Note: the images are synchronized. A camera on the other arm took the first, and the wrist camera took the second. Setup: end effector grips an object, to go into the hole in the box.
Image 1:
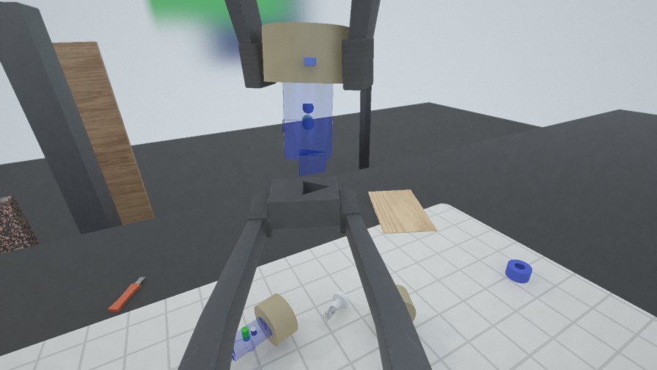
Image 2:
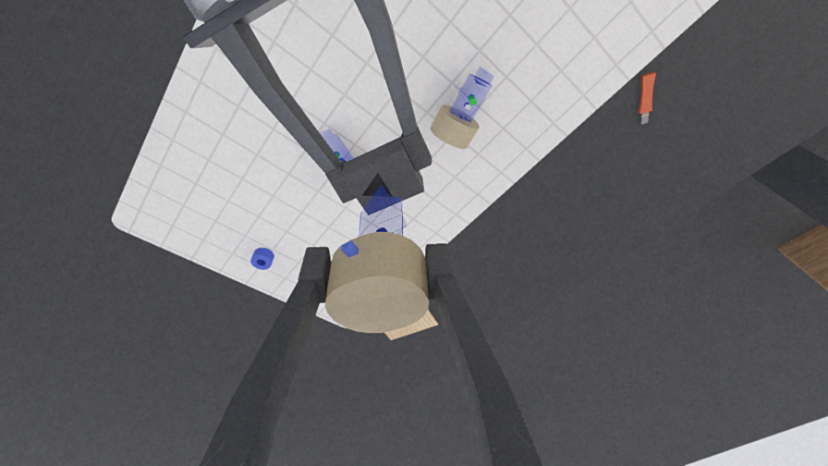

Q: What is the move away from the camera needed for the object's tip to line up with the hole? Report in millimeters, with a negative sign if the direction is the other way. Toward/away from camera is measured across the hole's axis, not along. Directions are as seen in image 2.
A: -0.7
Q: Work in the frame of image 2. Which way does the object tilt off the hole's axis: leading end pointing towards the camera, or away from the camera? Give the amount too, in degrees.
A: 5.8° towards
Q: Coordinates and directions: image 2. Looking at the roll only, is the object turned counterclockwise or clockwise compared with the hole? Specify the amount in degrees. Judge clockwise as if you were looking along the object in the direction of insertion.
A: 2.3° counterclockwise
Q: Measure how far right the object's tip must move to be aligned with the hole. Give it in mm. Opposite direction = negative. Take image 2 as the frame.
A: -2.2
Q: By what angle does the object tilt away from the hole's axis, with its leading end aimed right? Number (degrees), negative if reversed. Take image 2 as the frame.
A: 0.3
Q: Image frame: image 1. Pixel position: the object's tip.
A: (308, 171)
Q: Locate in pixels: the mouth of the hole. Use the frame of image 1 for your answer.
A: (311, 187)
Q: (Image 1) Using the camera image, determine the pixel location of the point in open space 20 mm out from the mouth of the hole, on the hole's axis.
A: (309, 152)
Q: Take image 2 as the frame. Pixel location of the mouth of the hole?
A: (377, 188)
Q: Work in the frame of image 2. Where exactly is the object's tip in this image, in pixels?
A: (381, 198)
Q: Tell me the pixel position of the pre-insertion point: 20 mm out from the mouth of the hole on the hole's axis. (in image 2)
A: (376, 209)
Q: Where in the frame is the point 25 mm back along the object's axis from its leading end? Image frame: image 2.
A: (380, 231)
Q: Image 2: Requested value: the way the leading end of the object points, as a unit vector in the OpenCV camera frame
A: [-0.04, -0.71, 0.70]
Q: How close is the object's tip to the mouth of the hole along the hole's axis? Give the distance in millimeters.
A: 8.5 mm
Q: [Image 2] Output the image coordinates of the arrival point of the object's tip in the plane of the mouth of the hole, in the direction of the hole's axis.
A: (381, 189)
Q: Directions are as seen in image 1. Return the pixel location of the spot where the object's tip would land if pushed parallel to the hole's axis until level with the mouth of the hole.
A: (308, 186)
